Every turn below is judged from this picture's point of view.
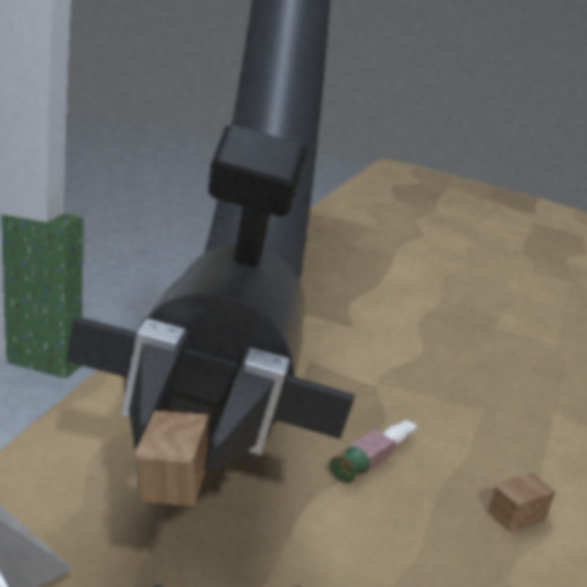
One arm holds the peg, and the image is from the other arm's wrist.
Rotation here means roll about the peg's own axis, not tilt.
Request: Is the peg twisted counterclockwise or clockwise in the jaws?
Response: counterclockwise

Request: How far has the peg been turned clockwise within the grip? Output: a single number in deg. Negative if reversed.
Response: -12.5
